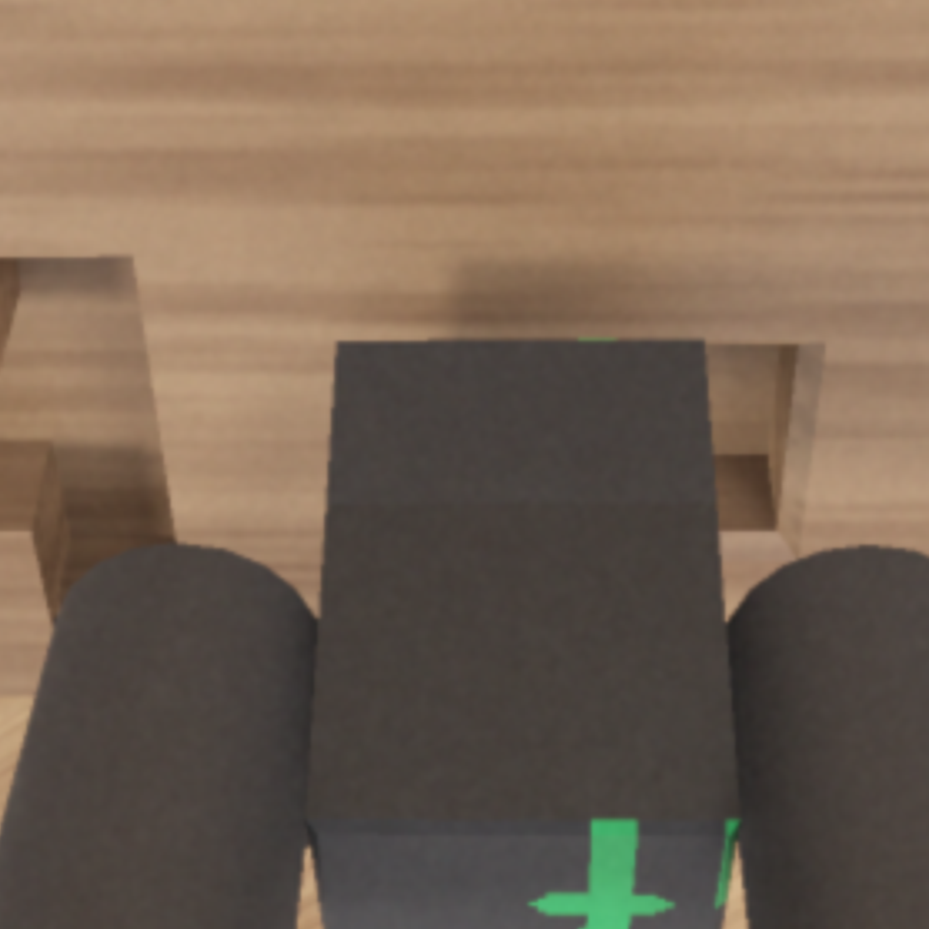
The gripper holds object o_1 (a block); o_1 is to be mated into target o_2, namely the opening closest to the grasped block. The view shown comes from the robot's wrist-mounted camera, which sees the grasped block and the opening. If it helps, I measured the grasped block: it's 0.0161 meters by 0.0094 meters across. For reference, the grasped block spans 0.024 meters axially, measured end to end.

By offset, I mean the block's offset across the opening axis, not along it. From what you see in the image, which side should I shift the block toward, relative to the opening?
The right

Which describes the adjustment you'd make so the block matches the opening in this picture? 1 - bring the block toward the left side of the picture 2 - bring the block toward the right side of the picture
2

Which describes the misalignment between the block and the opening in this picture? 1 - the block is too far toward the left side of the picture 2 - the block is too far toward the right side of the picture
1

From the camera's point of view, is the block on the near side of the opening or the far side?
The near side.

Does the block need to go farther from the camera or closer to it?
Farther from the camera, by 8 mm.

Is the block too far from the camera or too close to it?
Too close to the camera, by 8 mm.

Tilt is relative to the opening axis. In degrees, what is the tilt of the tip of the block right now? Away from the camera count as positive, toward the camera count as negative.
-8°

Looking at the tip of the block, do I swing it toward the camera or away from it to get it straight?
Away
